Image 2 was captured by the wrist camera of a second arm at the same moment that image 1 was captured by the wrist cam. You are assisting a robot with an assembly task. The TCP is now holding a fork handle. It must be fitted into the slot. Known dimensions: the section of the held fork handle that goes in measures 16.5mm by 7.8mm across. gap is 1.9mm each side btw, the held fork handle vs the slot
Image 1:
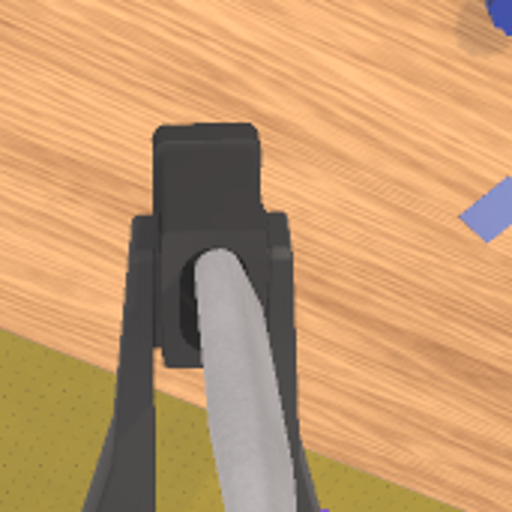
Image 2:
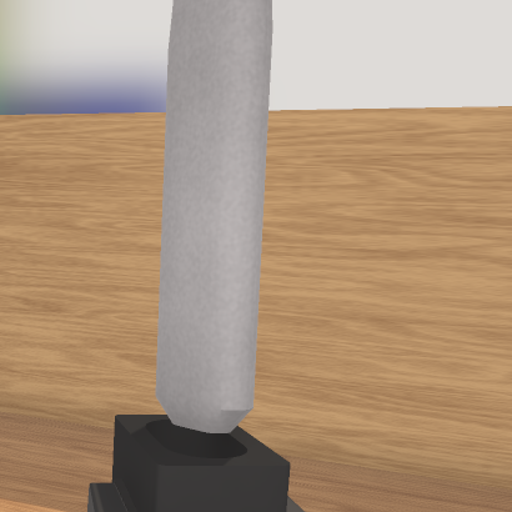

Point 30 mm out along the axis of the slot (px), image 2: (206, 230)
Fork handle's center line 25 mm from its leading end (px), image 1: (236, 347)
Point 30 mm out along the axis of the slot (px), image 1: (221, 393)
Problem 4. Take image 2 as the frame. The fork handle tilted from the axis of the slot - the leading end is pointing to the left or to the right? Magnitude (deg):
1 degree right
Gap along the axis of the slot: 0 mm
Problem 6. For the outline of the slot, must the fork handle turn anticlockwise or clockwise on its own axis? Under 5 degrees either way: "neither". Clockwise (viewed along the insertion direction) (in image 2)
Clockwise
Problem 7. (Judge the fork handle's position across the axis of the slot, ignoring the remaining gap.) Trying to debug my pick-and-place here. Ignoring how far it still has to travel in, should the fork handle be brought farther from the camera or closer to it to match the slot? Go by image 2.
Closer
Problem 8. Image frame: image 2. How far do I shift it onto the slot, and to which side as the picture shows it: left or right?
1 mm to the left
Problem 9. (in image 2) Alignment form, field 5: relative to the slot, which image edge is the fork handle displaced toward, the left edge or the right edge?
Right edge
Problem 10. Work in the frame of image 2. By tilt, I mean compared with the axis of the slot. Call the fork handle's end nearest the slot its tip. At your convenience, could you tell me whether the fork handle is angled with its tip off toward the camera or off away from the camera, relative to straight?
Toward
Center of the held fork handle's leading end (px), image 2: (201, 427)
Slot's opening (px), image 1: (213, 301)
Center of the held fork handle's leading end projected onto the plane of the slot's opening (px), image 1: (227, 282)
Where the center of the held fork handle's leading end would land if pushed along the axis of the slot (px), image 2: (200, 430)
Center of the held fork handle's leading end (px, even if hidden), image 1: (227, 283)
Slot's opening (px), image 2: (193, 437)
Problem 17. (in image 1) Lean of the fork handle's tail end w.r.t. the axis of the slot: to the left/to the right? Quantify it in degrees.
1 degree right
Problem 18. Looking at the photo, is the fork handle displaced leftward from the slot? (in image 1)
No
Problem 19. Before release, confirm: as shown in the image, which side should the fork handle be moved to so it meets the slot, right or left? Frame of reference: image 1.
Left
